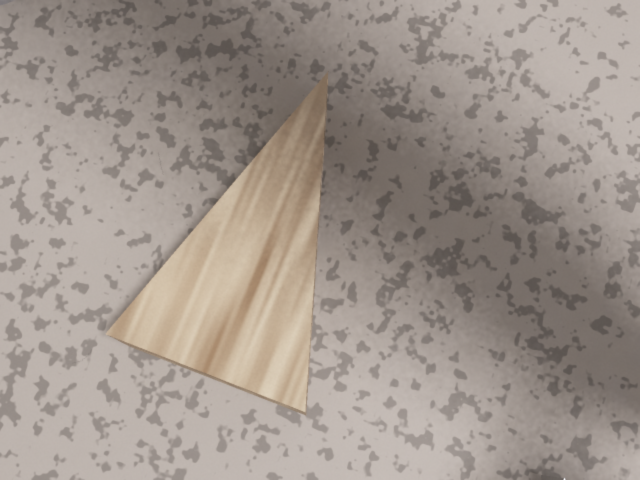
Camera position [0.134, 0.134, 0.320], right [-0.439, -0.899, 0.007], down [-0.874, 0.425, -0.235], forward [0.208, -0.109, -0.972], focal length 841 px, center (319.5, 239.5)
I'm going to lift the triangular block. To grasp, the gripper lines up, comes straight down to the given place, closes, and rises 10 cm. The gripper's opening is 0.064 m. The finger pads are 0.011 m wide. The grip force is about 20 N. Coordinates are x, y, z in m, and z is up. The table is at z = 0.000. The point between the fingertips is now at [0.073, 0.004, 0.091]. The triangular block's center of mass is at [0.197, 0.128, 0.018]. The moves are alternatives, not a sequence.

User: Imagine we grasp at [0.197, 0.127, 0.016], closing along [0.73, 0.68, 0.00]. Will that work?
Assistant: Yes

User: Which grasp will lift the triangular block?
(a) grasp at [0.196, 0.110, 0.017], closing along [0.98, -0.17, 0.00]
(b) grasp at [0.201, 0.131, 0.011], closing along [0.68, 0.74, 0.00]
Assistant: (b)

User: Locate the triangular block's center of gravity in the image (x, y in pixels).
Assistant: [251, 276]
